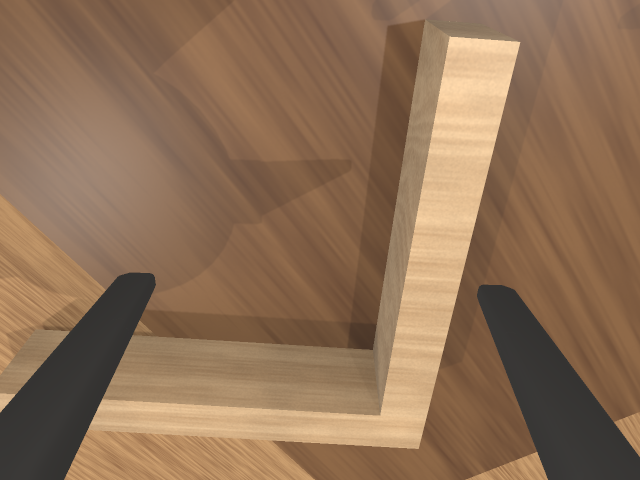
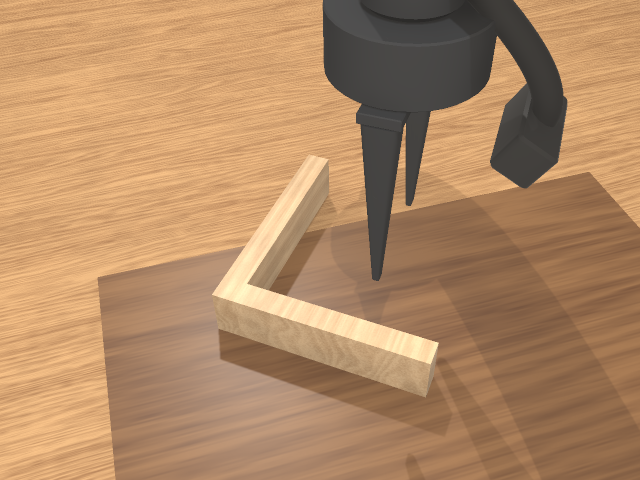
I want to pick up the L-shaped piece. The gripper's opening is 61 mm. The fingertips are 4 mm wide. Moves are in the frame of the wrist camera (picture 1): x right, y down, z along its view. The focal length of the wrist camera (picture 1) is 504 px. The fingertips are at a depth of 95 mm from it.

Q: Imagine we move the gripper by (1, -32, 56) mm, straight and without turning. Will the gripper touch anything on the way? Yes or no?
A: Yes

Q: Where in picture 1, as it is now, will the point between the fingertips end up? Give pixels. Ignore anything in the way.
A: (320, 162)

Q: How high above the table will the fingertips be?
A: 17 mm
